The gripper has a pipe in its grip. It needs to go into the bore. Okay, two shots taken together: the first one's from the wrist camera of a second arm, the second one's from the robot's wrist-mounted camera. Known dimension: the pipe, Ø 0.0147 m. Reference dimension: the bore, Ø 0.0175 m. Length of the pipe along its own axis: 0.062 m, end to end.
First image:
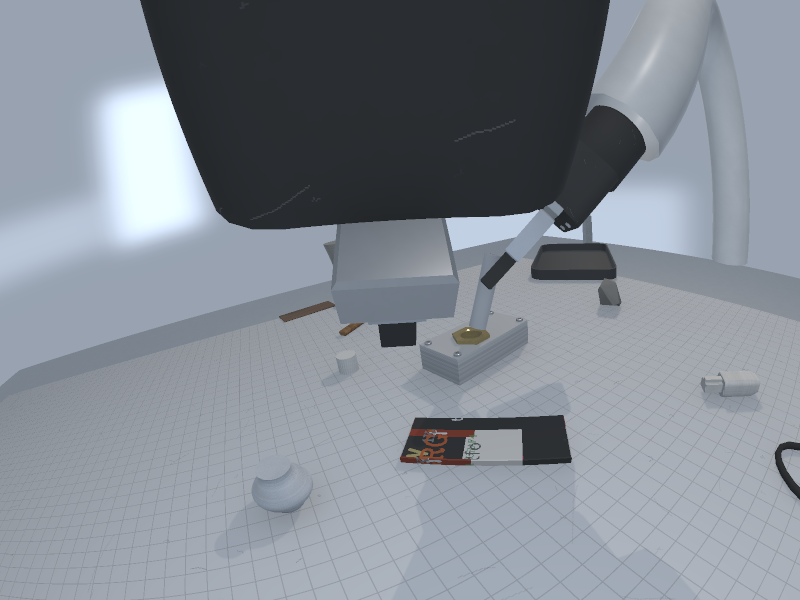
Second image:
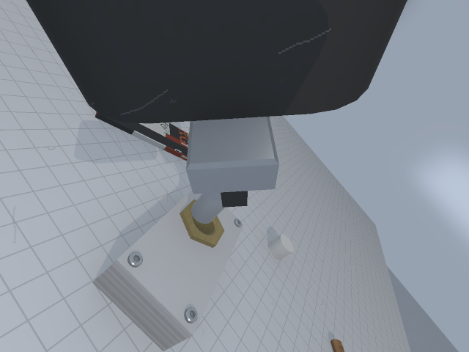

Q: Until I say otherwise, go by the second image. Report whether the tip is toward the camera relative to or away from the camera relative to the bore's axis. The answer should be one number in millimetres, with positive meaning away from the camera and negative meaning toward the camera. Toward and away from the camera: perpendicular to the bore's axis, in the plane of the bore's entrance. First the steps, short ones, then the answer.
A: The second image: tip at (203, 212), bore at (204, 221)
The first image: tip at (477, 326), bore at (470, 333)
Let g be the gap along the axis, d the offset away from the second image's camera, and s the offset downward in the second image
s ≈ -4.8 mm
In the second image it looks 2.6 mm out along the axis: 0.8 g + 0.6 d + 0.01 s = 2.6
In the first image it looks 5.2 mm out along the axis: 0.91 g - 0.25 d + 0.32 s = 5.2
Solving: g = 6.3 mm, d = -4.0 mm
Answer: -4.0
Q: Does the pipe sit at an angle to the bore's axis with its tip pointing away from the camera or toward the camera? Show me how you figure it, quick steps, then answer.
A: If it were straight, the pipe would be seen about 54° from end-on
It's seen about 36° from end-on
Its rear end leans 54 - 36 = 18° toward the camera, so its tip points away from the camera
Answer: Away
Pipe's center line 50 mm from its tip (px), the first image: (490, 268)
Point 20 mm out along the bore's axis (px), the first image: (468, 311)
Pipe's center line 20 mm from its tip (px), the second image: (217, 195)
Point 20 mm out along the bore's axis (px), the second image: (226, 203)
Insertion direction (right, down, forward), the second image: [-0.68, 0.60, 0.43]
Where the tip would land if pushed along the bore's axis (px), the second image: (196, 217)
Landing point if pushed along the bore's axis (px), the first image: (477, 333)
